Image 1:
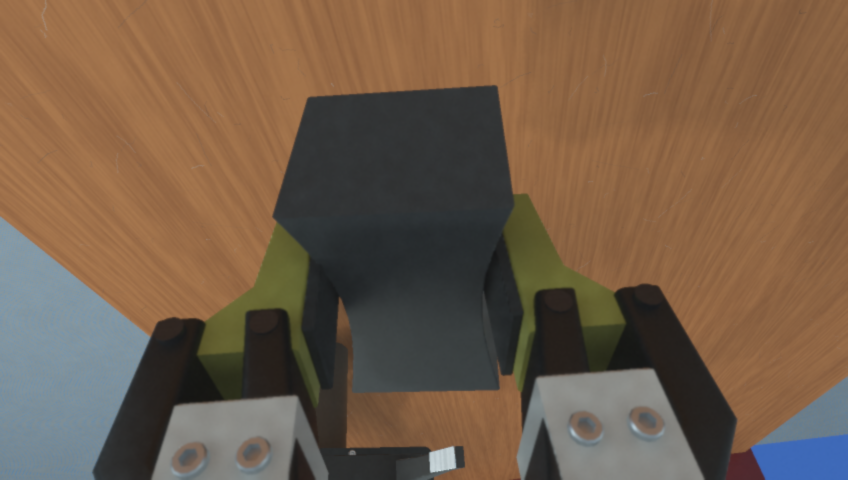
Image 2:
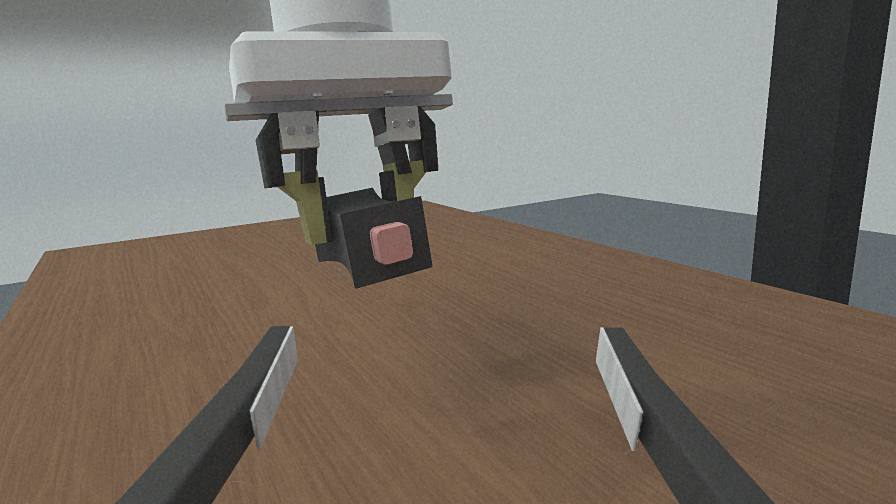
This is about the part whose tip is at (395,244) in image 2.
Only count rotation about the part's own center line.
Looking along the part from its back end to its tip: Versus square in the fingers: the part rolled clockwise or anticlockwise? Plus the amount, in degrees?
Clockwise, 5°
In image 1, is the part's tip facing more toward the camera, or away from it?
Away
